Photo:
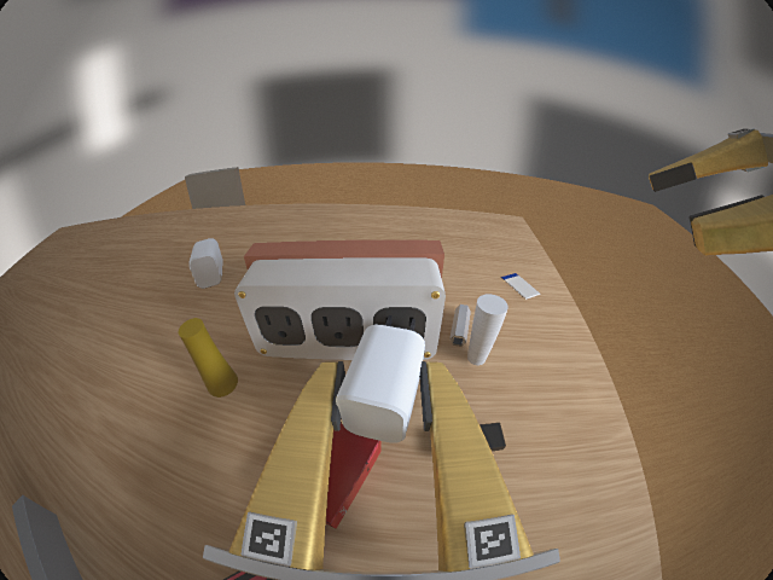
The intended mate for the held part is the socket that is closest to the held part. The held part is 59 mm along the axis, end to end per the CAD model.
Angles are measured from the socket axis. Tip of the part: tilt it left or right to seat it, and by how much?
Left by 15°

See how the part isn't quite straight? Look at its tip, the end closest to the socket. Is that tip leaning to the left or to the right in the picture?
Right

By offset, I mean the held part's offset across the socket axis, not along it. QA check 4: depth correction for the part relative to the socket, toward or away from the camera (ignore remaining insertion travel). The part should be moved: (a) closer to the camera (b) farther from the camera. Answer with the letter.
b

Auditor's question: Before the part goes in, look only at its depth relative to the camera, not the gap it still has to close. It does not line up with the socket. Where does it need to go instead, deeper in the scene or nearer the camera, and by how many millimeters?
Deeper in the scene, 2.4 mm

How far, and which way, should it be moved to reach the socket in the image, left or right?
1.3 mm left

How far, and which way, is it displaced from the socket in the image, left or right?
1.3 mm right

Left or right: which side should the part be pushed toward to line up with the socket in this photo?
left
